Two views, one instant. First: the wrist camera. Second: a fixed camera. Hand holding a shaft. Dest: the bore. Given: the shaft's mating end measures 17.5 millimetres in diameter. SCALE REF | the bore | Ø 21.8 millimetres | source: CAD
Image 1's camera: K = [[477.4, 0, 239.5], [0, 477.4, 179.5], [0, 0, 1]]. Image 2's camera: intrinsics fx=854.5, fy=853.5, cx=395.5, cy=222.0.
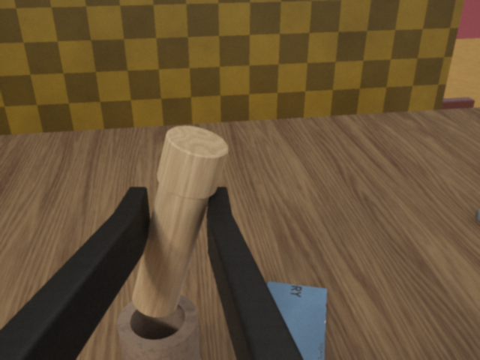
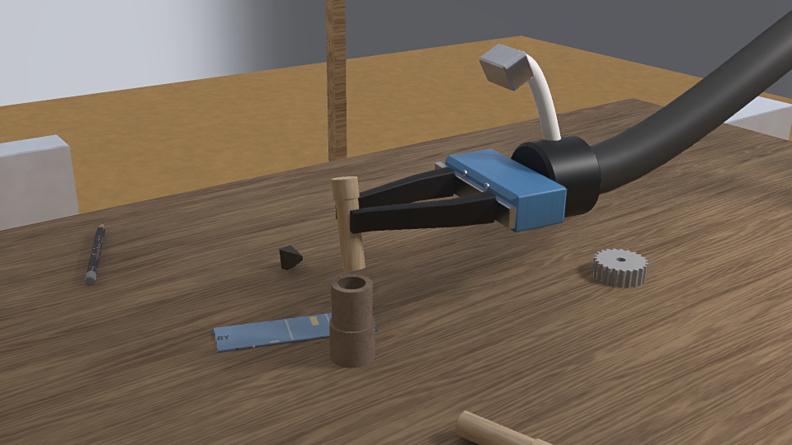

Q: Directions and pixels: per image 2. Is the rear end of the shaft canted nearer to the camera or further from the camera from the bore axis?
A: further
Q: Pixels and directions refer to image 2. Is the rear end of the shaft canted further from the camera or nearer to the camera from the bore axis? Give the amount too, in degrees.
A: further, 15°
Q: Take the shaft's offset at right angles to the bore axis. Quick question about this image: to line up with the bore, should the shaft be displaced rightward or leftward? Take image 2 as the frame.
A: It should be displaced leftward.
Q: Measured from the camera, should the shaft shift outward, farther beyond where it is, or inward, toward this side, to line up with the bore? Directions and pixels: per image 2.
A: Inward
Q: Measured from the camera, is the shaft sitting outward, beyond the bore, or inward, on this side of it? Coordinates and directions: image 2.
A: Outward
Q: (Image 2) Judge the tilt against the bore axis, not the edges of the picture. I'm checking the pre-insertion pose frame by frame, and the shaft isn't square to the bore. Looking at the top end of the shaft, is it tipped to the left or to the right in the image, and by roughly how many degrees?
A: To the left, about 6°
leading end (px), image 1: (155, 299)
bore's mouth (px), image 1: (157, 318)
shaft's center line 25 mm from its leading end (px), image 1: (168, 250)
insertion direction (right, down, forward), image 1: [0.00, 0.88, 0.48]
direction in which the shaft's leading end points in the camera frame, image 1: [-0.28, 0.83, 0.48]
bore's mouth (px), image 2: (351, 282)
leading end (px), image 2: (354, 268)
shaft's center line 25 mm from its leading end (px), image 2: (350, 236)
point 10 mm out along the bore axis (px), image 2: (351, 271)
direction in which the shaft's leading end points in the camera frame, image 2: [0.10, 0.98, 0.14]
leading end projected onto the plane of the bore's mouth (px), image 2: (354, 282)
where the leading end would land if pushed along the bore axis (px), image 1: (157, 322)
